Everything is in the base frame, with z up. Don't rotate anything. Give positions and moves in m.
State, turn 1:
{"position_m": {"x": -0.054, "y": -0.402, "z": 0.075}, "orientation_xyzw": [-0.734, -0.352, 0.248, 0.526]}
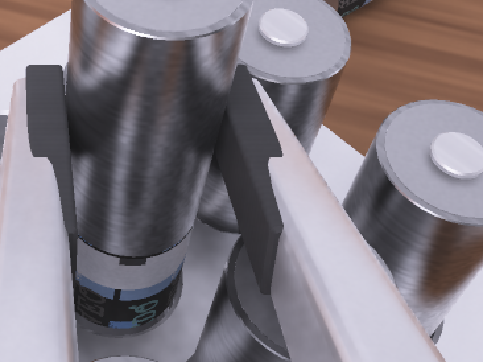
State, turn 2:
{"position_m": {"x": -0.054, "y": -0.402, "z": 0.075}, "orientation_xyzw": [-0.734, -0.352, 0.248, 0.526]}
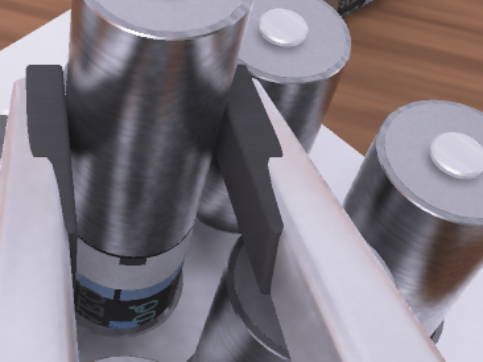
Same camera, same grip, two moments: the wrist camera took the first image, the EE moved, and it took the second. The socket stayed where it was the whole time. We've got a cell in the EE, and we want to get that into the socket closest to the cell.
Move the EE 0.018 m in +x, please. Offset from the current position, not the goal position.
{"x": 0.018, "y": 0.000, "z": 0.000}
